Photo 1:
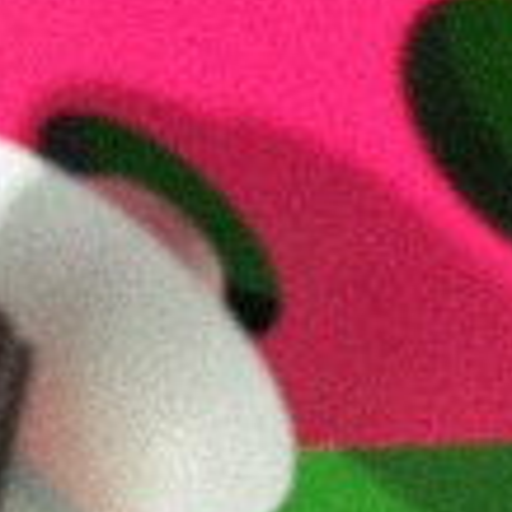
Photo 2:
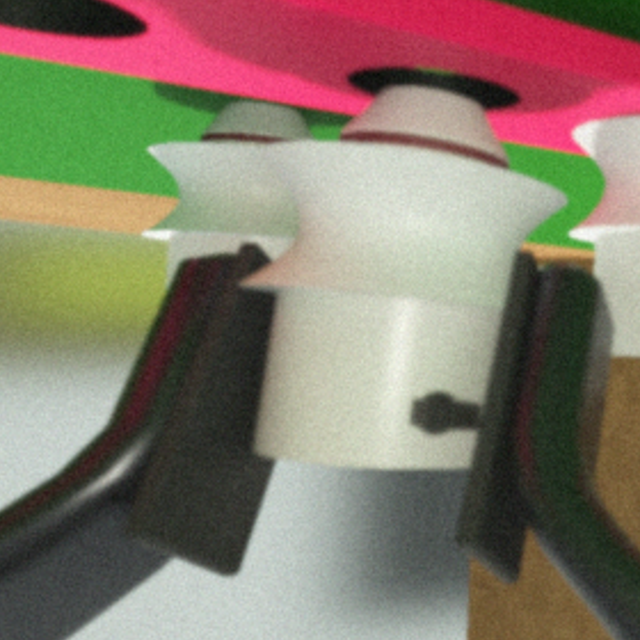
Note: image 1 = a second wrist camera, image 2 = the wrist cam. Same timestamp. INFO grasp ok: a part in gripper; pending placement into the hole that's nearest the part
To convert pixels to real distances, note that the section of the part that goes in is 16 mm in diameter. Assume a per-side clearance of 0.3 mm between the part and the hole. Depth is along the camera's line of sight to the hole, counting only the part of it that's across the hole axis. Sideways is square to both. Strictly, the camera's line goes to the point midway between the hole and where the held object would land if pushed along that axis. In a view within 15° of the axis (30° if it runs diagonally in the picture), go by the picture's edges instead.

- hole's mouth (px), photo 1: (157, 231)
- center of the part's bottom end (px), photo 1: (145, 246)
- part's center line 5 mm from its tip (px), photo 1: (91, 304)
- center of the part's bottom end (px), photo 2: (434, 103)
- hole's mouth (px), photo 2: (436, 90)
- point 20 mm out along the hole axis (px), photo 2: (426, 285)
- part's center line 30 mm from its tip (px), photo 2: (392, 398)
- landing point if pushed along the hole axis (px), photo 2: (434, 90)
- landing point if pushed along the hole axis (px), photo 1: (160, 231)

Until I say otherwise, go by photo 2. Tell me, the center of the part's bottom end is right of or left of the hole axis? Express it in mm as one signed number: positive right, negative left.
-0.2

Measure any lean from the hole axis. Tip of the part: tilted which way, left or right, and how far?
5° to the right

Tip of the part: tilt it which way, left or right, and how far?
5° to the left

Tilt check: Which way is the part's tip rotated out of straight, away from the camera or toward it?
The tip is rotated 2° away from the camera.

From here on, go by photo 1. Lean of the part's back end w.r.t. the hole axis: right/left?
right

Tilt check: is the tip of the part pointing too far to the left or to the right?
left
